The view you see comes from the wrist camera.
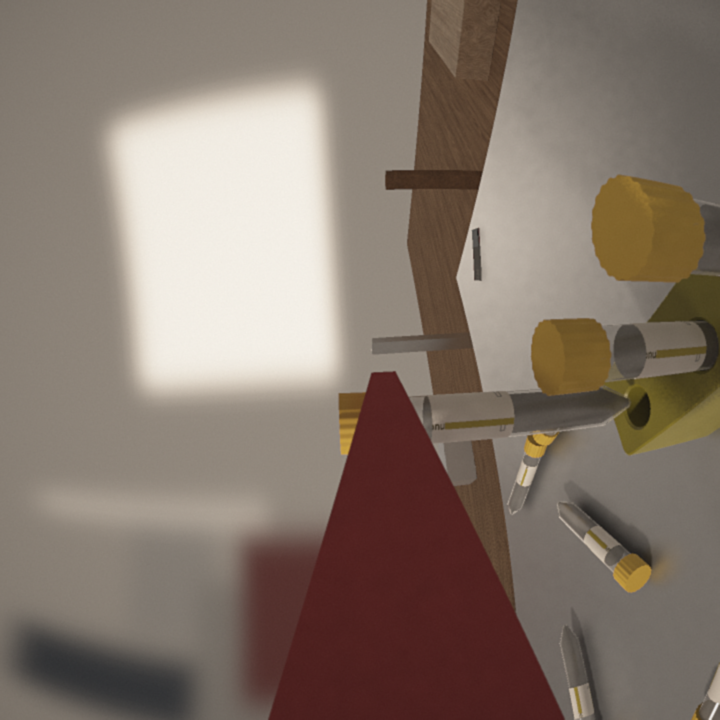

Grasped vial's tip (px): (627, 401)
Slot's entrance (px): (636, 407)
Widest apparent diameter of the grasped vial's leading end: 10 px
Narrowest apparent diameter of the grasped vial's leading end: 6 px
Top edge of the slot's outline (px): (633, 386)
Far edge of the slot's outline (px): (624, 408)
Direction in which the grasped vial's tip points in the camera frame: [1.00, -0.04, 0.03]
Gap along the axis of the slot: 6.1 mm
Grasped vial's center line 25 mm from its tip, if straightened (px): (576, 409)
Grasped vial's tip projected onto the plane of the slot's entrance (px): (638, 400)
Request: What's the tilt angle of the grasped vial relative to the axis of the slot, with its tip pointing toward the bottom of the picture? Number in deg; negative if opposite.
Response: 1
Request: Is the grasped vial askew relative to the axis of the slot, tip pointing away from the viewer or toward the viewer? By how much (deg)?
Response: 1° away
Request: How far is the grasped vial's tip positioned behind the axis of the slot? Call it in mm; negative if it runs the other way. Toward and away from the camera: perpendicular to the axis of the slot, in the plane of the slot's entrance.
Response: -2.2
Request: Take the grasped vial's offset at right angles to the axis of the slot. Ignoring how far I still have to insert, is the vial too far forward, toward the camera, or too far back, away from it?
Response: It's too far forward.
